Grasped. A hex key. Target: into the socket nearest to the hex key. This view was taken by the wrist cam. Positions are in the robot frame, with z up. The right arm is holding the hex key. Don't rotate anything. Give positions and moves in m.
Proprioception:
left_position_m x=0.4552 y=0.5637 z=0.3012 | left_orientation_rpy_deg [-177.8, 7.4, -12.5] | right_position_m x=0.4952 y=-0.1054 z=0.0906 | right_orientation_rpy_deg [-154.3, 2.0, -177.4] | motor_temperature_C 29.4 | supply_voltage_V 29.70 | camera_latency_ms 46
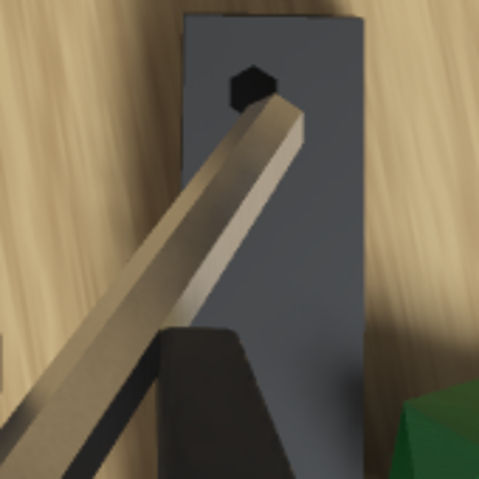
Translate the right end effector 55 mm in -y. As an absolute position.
x=0.4952 y=-0.1604 z=0.0906
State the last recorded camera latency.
46 ms
